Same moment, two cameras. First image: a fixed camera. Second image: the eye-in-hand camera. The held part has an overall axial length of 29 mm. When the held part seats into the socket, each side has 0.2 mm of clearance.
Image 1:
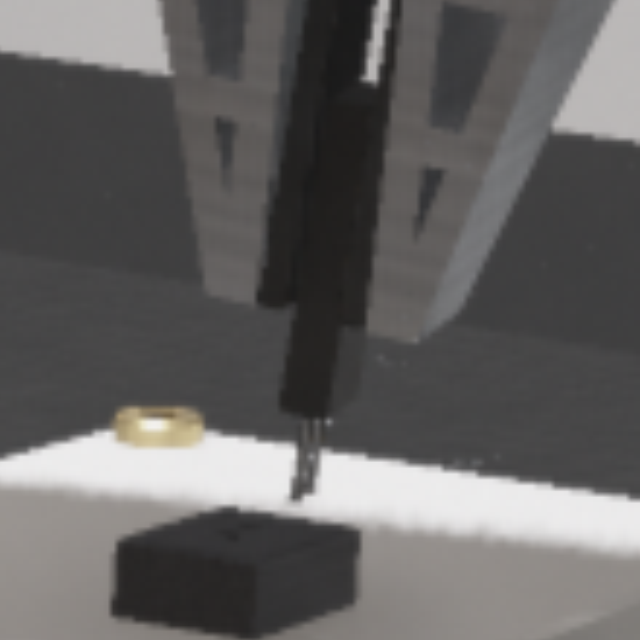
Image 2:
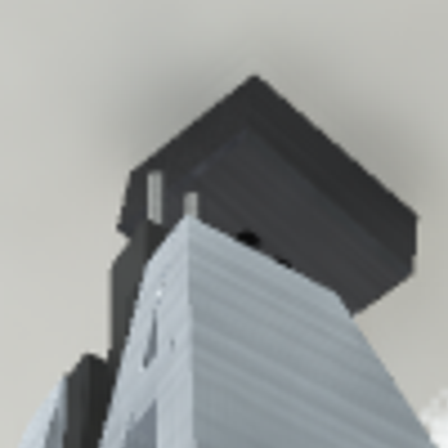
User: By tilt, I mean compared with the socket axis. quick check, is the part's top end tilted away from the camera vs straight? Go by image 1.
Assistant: no
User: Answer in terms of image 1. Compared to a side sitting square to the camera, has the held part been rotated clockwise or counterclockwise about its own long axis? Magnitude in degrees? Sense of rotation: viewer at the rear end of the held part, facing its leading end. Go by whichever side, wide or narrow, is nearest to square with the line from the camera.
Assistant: Hard to tell from this view: probably between 61 degrees clockwise and 9 degrees clockwise. A closer look or another angle would help.
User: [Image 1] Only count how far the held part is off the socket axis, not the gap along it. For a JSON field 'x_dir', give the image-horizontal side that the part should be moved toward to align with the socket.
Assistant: left
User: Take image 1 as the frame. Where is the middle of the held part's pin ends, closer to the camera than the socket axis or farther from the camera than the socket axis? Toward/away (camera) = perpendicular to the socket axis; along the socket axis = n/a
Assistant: Farther
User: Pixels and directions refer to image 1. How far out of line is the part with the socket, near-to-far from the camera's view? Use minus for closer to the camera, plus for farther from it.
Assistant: +6.0 mm
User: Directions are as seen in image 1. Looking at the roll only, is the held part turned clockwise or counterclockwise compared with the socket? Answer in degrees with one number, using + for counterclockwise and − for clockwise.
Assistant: 11
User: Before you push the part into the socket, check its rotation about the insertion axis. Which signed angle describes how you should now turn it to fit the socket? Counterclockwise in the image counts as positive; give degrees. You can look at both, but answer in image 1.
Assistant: -11°
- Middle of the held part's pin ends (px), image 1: [302, 496]
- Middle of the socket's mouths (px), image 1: [240, 531]
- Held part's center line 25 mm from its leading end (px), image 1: [359, 149]
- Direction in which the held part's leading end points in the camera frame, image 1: [-0.19, 0.97, 0.16]
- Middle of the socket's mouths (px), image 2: [263, 256]
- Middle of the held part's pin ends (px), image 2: [175, 188]
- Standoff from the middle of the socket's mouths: 1.2 mm
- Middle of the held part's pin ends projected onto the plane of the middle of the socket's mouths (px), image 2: [178, 174]
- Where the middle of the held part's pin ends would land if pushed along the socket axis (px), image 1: [300, 514]
